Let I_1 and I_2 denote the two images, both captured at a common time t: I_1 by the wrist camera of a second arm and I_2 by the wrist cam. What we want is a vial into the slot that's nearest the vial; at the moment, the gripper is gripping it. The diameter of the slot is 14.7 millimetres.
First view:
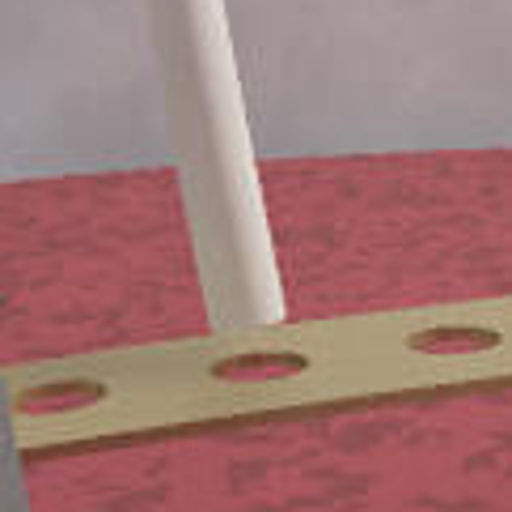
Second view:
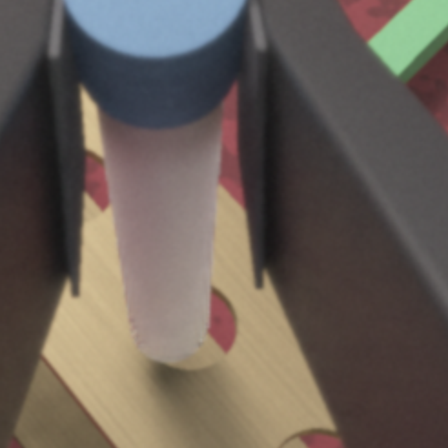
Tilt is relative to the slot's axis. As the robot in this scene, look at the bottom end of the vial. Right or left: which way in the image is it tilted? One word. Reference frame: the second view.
right

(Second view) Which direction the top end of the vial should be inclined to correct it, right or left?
It should be inclined to the right.

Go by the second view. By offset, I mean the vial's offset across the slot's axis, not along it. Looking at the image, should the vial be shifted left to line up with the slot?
No

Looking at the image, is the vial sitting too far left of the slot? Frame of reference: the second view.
Yes

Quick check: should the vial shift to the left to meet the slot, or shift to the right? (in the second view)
It should shift to the right.

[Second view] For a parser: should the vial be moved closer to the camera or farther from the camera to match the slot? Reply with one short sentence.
It should be moved farther from the camera.

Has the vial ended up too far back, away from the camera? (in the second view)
No

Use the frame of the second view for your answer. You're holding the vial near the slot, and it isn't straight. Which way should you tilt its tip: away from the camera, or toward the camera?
toward
